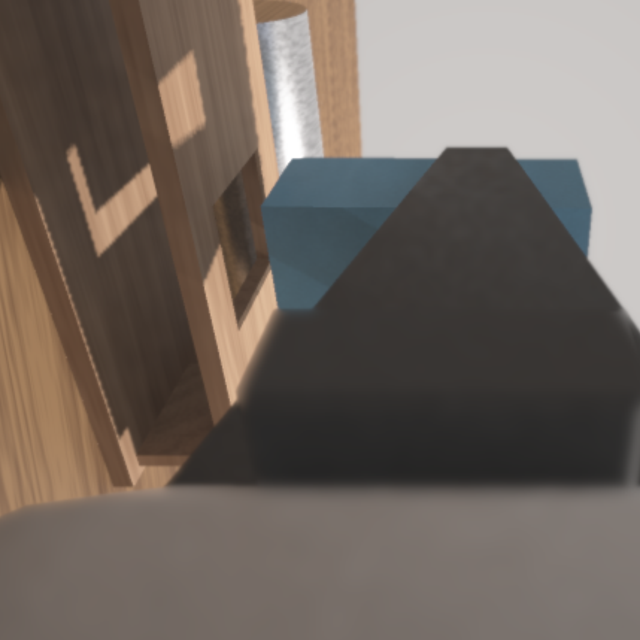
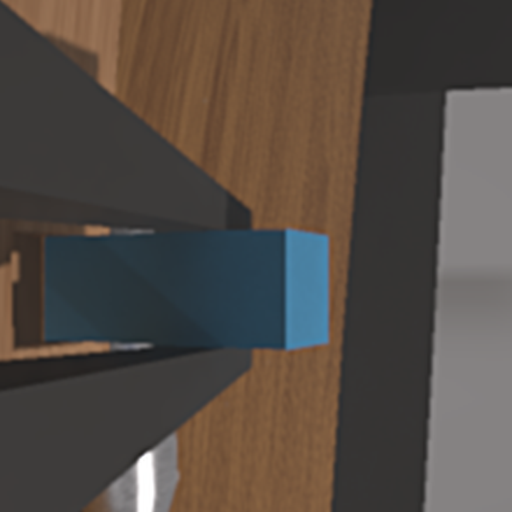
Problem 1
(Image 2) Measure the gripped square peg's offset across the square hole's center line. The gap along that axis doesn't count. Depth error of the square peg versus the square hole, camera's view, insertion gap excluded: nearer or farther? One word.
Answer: farther
